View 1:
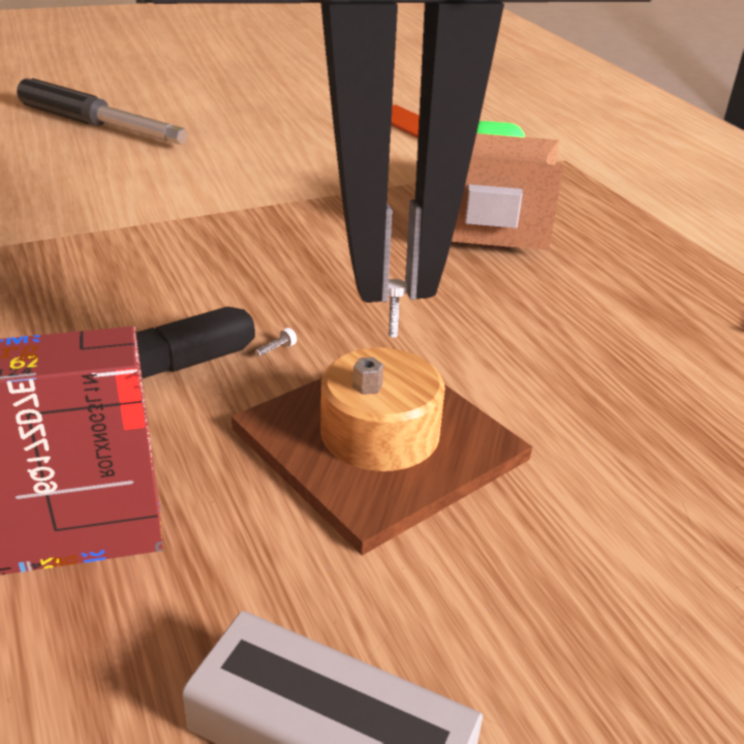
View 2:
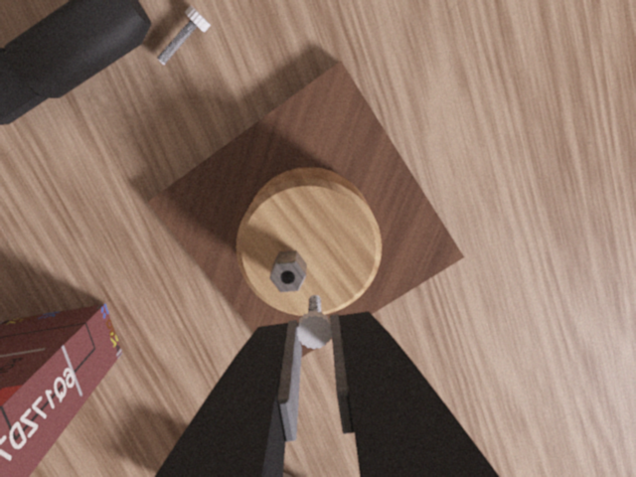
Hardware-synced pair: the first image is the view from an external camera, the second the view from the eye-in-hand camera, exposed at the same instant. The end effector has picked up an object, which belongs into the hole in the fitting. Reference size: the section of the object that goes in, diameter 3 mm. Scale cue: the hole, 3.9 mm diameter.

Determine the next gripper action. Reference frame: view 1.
Tilt the object's back end 4 degrees toward the camera, pivoting on its tip. Move the object 7 mm left. Then slide it straight in.

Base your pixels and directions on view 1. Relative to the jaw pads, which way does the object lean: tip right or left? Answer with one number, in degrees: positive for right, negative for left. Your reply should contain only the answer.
0
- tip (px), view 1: (392, 335)
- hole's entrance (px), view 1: (368, 364)
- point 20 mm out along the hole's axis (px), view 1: (371, 310)
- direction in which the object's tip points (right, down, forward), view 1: [-0.03, 0.85, 0.53]
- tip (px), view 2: (314, 300)
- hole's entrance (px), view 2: (287, 277)
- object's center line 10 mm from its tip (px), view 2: (314, 317)
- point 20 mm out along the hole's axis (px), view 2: (282, 311)
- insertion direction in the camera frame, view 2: [-0.01, -0.29, 0.96]
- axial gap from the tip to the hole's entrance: 12 mm
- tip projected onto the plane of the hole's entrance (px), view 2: (314, 281)
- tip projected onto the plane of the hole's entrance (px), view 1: (390, 366)
